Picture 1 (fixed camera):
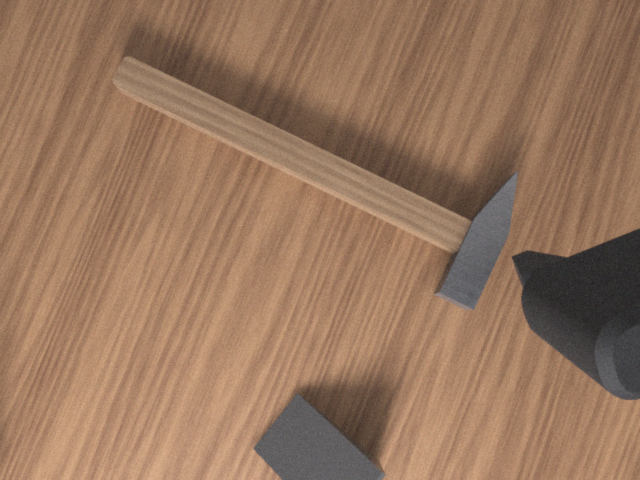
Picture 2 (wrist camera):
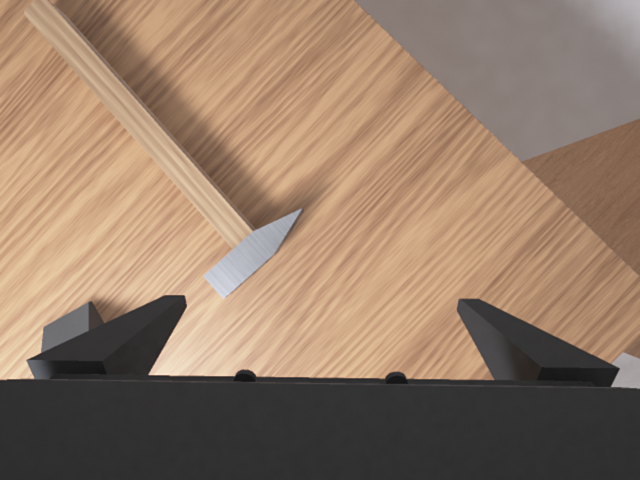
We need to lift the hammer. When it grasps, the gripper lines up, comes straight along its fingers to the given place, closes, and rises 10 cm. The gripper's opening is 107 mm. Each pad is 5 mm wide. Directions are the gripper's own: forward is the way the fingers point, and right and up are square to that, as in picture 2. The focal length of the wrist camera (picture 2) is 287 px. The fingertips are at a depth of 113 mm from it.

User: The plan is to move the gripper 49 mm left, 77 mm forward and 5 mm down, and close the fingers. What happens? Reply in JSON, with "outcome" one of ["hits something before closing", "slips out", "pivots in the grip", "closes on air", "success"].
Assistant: {"outcome": "closes on air"}

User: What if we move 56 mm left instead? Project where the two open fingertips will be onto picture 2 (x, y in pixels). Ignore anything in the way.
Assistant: (45, 298) and (314, 302)

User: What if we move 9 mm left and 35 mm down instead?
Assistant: (178, 368) and (422, 372)
